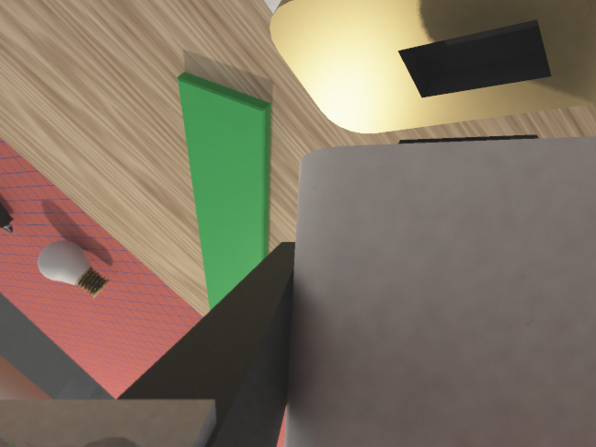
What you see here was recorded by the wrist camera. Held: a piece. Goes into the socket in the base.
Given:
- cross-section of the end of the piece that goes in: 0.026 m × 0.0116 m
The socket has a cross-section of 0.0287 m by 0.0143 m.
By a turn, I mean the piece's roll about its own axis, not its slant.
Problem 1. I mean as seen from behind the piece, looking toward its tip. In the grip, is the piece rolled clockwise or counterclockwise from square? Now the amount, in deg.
counterclockwise, 5°
